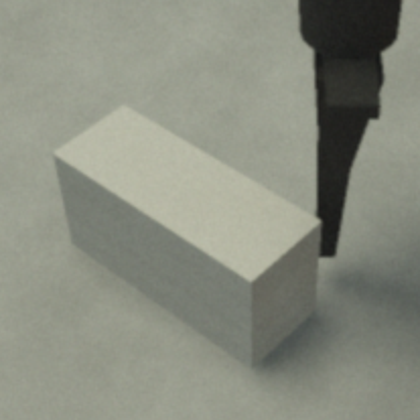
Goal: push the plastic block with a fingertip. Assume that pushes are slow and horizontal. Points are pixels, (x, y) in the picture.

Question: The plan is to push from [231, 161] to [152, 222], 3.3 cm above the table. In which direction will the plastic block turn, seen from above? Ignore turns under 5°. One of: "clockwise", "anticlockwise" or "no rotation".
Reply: anticlockwise
